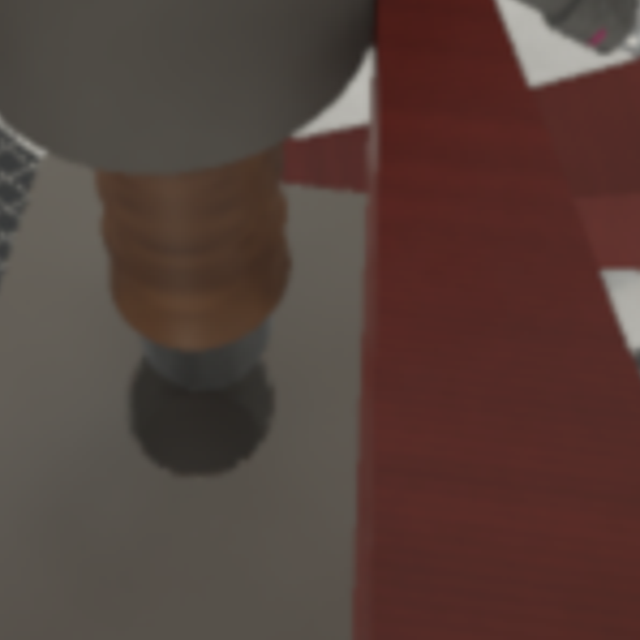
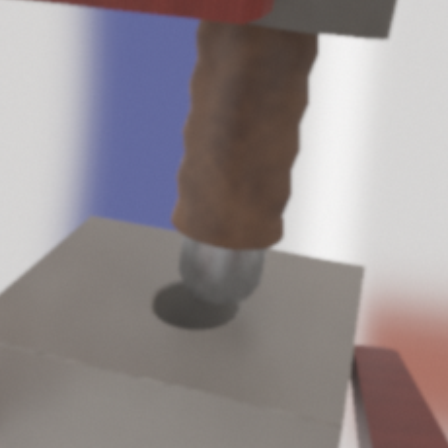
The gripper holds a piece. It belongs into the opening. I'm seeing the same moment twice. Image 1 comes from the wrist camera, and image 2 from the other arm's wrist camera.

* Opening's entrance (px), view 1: (200, 399)
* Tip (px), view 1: (207, 340)
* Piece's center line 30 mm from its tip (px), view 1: (174, 18)
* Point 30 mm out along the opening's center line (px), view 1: (199, 111)
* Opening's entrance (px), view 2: (195, 302)
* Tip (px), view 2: (217, 286)
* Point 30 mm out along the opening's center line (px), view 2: (208, 47)
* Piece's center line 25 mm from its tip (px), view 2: (252, 71)
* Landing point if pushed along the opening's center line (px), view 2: (216, 307)
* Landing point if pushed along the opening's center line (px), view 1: (207, 364)
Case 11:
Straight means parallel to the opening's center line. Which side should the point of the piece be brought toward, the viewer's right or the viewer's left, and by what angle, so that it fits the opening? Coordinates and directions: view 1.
The viewer's left, 4.0°
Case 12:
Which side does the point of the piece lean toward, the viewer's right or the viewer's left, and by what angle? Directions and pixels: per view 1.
The viewer's right, 4.0°
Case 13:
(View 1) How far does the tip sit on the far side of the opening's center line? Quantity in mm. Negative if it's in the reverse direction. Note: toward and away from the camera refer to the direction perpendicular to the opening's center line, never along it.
2.6
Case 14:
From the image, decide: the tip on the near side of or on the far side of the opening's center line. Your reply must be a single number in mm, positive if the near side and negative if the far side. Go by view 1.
-2.6
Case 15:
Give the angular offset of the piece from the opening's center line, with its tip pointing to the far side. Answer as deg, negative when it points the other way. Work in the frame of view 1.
-4.7
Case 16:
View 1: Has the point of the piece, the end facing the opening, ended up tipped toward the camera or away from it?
Toward the camera
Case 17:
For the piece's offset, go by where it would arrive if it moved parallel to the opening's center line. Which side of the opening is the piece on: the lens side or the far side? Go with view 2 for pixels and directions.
the lens side
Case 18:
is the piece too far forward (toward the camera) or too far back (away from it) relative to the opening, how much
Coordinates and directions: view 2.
too far forward, 0.8 mm
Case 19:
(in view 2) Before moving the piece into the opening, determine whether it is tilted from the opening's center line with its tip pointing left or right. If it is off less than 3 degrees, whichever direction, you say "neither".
Left
